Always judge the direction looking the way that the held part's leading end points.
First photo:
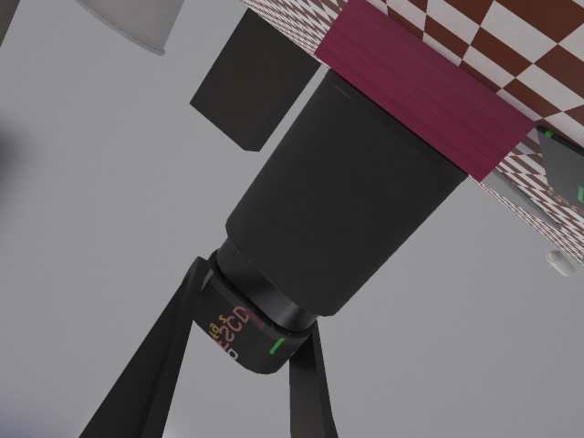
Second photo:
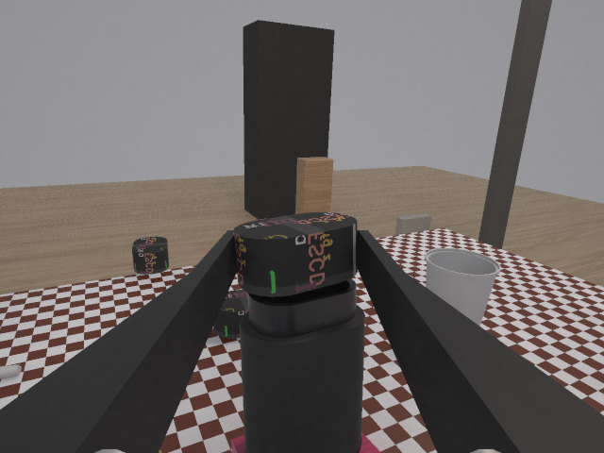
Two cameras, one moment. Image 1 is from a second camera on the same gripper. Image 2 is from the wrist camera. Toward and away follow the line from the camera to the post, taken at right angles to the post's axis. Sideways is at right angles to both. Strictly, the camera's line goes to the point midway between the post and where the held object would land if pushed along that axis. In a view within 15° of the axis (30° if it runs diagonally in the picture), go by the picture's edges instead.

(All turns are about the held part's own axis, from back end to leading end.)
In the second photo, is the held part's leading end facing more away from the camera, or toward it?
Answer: away
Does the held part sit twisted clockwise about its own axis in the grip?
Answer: no
